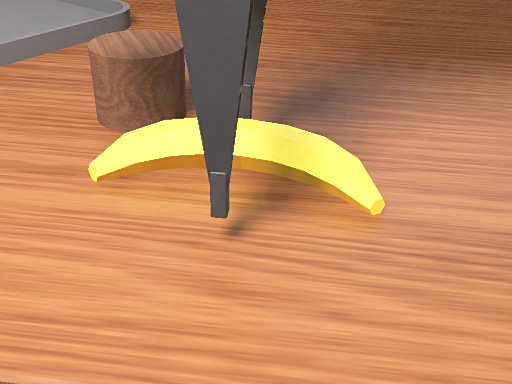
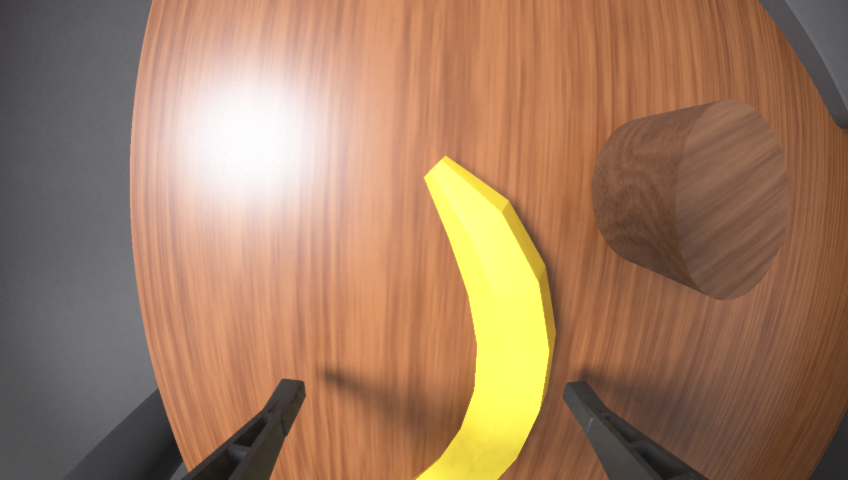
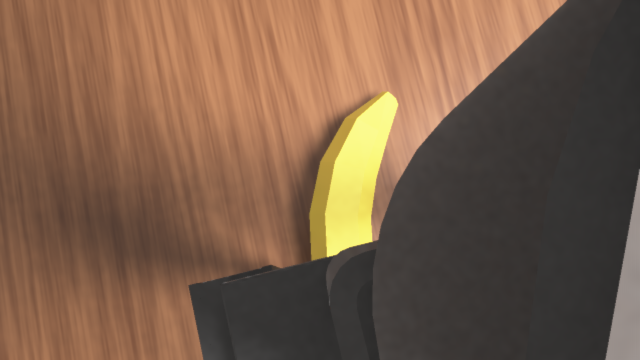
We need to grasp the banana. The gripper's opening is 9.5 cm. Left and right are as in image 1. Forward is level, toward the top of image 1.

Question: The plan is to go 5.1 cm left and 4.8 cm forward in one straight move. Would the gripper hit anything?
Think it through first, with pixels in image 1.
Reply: Path of the gripper's tip: (234, 159) to (152, 119)
Height above the table: 1.8 cm to 1.8 cm
After 5.1 cm, a finger hits the wooden cylinder at (181, 47).
Answer: Yes
